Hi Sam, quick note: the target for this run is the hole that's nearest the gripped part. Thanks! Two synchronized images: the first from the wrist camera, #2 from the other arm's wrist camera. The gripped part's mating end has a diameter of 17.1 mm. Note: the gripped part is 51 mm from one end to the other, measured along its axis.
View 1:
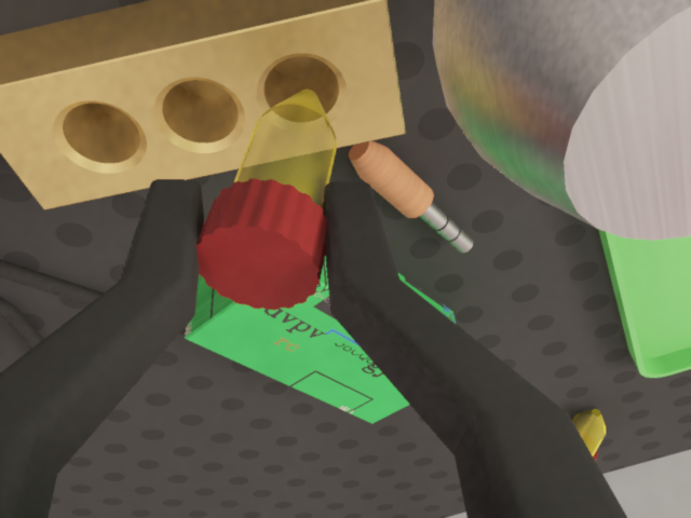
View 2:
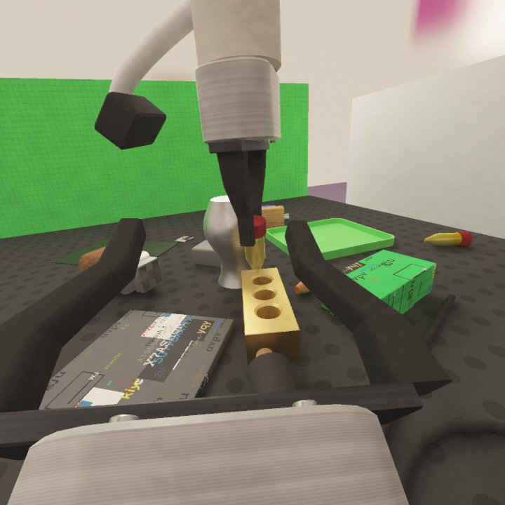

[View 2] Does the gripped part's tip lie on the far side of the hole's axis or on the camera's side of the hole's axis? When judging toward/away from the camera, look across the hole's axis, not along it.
Far side

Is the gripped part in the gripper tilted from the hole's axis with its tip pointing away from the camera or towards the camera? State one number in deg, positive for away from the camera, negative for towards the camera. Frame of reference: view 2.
12.5

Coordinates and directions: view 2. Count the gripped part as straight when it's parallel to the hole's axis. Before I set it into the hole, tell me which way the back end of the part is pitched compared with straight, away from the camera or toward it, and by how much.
Toward the camera by 12.5°
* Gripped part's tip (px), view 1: x=308, y=97
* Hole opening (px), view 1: x=302, y=94
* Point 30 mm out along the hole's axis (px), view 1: x=308, y=177
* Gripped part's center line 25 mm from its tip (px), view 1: x=286, y=170
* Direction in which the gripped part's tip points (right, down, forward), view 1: [0.13, -0.74, 0.66]
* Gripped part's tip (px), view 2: x=256, y=271
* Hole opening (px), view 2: x=261, y=279
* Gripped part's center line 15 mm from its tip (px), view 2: x=255, y=257
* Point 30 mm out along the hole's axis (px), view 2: x=259, y=248
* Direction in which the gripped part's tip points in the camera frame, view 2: [0.08, 0.83, 0.56]
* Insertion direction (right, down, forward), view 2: [0.07, 0.93, 0.36]
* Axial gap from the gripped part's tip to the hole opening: 0.8 cm
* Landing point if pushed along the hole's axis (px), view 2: x=257, y=278
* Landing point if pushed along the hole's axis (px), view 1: x=306, y=79
